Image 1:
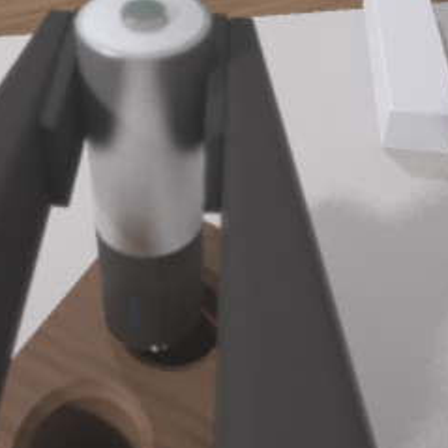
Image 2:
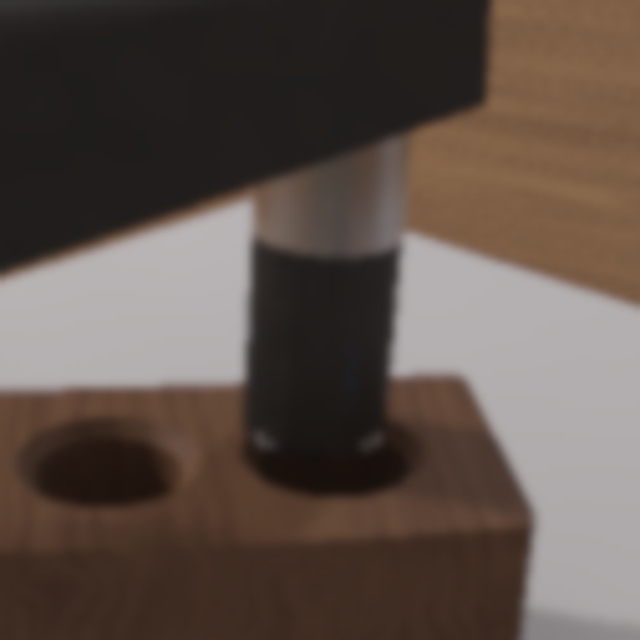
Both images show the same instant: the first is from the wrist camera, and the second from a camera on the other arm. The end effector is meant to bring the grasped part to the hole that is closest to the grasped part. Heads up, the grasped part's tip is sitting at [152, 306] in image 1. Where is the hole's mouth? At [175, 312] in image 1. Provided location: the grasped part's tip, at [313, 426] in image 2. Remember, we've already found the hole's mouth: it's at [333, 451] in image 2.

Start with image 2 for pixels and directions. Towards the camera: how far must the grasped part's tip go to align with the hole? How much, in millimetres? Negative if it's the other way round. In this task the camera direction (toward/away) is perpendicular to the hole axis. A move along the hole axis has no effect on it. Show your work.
Image 2: lower end at [313, 426], hole at [333, 451]
Image 1: lower end at [152, 306], hole at [175, 312]
Let g be the gap along the axis, d the offset away from image 2's camera, and s the offset to the right in image 2
s ≈ -2.6 mm
In image 2 it looks 3.0 mm out along the axis: 0.87 g + 0.49 d = 3.0
In image 1 it looks -4.3 mm across the axis (right is positive): -0.75 d + 0.67 s = -4.3
Solving: g = 1.5 mm, d = 3.4 mm
Answer: +3.4
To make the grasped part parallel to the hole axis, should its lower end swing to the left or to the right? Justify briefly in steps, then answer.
Lower end at [313, 426]
30 mm back along its center line: [329, 199]
If it were straight, that would be at [319, 201]
The difference has a component of 10.2 px to the right
At about 8.48 px/mm, that's 10.2 / 8.48 = 1.2 mm
Its top leans asin(1.2 / 30) = 2° that way, so its lower end points to the left
Answer: right
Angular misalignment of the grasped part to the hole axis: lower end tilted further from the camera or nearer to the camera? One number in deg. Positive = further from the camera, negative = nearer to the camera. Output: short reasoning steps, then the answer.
If it were straight, the grasped part would be seen about 61° from end-on
It's seen about 63° from end-on
Its top leans 63 - 61 = 2° further from the camera, so its lower end points nearer to the camera
Answer: -2
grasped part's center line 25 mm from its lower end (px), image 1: [149, 216]
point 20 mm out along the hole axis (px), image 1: [175, 247]
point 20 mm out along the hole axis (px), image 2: [338, 303]
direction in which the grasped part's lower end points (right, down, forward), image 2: [-0.04, 0.96, 0.26]
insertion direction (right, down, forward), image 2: [0.00, 0.96, 0.29]
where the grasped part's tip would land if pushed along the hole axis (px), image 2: [313, 437]
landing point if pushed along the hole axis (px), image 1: [152, 311]
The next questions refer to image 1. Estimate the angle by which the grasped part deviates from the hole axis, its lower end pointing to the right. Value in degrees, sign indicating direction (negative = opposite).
0
